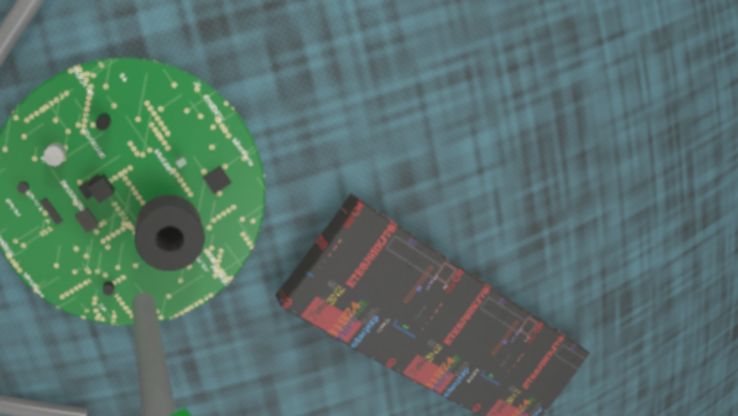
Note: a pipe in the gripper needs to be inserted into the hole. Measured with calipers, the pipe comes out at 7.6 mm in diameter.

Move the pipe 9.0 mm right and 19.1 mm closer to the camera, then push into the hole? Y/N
No. Swing the pipe's back end 3° left and 2° farther from the camera, pivoting on its tip. Then make that move, and guide it straight in.
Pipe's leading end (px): (143, 303)
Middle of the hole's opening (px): (169, 239)
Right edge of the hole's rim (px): (183, 238)
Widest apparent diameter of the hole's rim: 27 px
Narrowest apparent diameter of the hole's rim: 25 px
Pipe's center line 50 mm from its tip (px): (153, 376)
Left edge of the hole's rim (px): (156, 239)
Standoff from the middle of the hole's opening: 8.4 mm
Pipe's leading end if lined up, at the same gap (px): (170, 247)
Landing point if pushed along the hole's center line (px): (143, 293)
